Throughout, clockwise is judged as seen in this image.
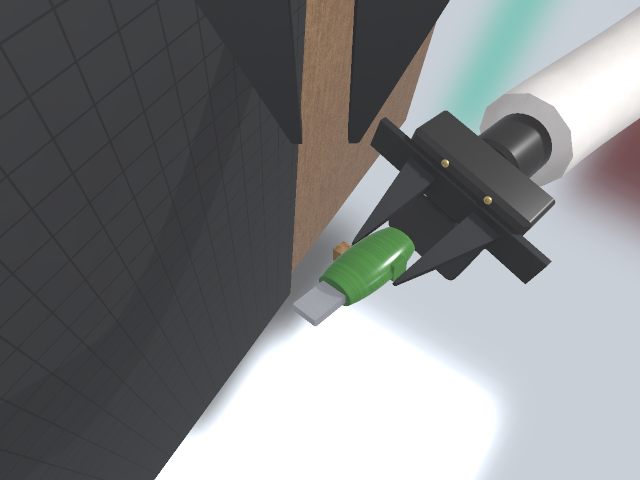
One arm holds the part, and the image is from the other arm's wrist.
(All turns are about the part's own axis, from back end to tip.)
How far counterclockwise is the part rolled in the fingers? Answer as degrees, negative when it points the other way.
21
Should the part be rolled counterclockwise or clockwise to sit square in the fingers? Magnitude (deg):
Clockwise, 21 deg
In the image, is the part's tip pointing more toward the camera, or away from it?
Toward
